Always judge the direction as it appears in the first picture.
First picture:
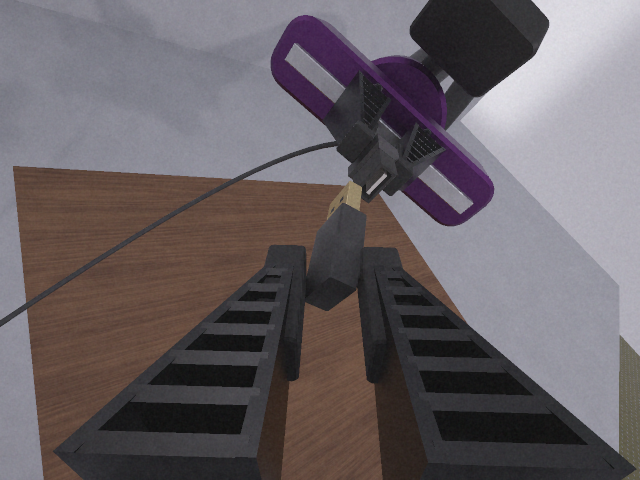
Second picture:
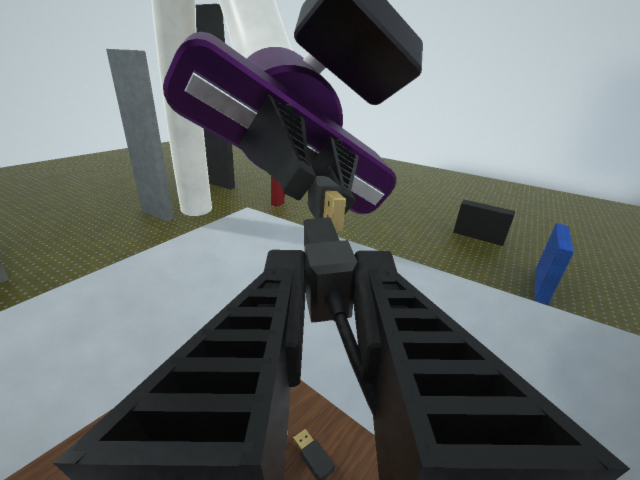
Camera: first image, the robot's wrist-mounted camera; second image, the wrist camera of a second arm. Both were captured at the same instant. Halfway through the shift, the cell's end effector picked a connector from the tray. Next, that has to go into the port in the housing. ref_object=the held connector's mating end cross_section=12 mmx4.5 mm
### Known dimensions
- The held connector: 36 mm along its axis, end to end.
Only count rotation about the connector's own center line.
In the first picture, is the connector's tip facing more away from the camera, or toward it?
Away

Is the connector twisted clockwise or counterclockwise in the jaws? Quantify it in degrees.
Clockwise, 28°

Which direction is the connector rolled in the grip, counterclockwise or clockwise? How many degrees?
Clockwise, 28°
